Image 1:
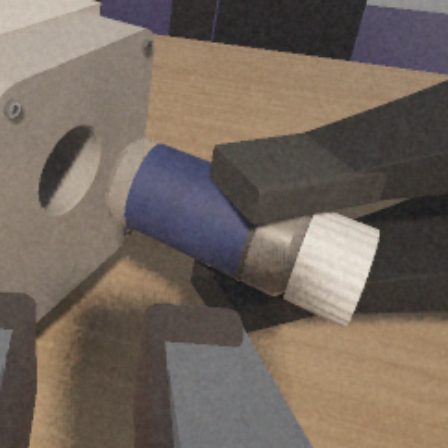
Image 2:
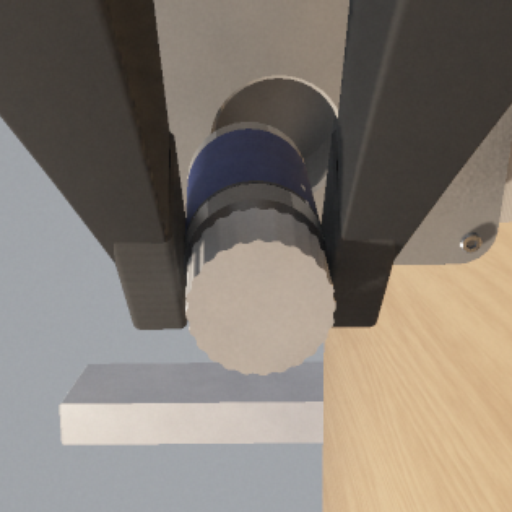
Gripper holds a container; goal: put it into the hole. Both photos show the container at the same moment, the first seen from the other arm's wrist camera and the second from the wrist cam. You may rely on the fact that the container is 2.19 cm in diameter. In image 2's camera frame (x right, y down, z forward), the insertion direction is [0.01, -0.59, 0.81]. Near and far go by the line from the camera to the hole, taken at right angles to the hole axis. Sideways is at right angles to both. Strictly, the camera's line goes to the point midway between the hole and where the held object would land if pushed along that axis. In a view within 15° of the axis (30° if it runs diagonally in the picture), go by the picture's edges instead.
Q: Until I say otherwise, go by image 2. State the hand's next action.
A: Swing the container's back end 2° left and 5° away from the camera, pivoting on its leading end. Move the container 6.1 mm right. Then push it straight in.
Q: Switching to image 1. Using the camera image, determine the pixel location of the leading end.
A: [123, 175]
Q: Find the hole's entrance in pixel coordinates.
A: [71, 170]
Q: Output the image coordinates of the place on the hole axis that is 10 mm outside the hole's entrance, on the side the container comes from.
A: [100, 184]
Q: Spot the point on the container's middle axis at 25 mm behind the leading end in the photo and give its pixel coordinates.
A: [218, 216]
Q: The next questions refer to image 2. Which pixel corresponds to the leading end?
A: [246, 177]
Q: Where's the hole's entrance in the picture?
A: [277, 142]
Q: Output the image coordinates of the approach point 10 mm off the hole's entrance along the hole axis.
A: [278, 162]
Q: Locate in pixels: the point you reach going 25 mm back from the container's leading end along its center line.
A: [252, 227]
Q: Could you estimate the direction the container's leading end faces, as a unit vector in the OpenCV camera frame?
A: [-0.02, -0.52, 0.86]
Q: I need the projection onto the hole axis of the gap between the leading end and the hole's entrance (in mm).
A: 16.7
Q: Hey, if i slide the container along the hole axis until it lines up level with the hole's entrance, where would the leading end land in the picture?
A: [247, 142]
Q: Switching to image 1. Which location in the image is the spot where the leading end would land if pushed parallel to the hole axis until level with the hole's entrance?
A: [72, 151]
